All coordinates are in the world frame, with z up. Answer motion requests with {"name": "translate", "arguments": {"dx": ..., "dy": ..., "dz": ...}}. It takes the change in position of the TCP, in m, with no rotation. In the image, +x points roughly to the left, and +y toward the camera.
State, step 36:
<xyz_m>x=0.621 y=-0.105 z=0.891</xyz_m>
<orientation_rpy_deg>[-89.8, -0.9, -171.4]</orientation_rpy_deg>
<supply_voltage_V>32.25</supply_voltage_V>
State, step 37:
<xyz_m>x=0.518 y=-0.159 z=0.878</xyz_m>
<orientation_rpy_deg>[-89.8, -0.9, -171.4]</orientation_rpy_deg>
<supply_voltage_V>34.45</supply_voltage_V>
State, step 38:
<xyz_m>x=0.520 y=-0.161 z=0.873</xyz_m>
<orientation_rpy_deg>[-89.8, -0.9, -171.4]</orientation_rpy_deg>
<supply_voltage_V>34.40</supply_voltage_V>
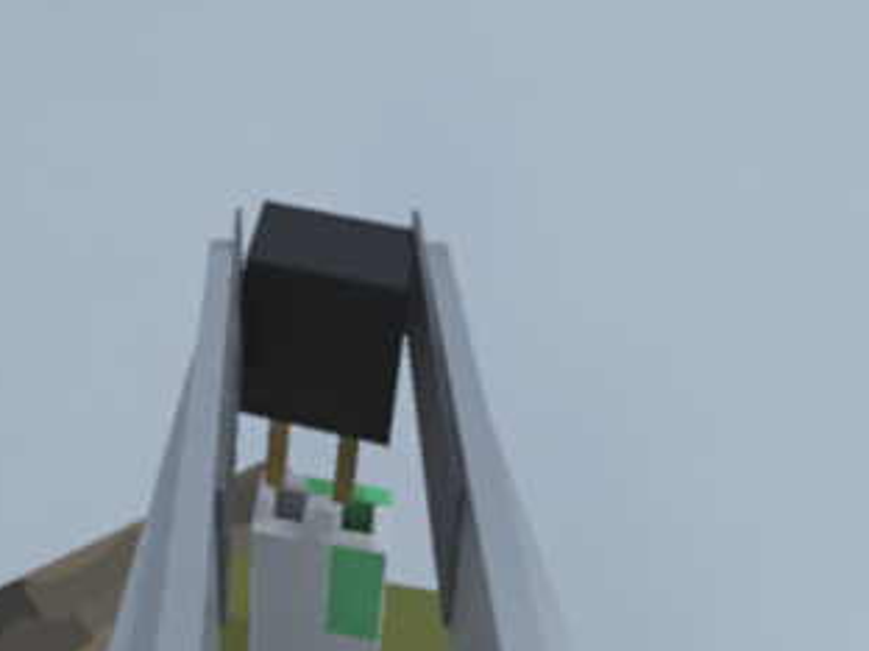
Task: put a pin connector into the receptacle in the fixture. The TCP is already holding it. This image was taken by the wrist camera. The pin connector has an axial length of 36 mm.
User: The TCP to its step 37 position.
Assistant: {"name": "translate", "arguments": {"dx": -0.002, "dy": 0.002, "dz": 0.005}}
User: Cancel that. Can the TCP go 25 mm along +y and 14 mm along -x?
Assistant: {"name": "translate", "arguments": {"dx": -0.014, "dy": 0.025, "dz": 0.000}}
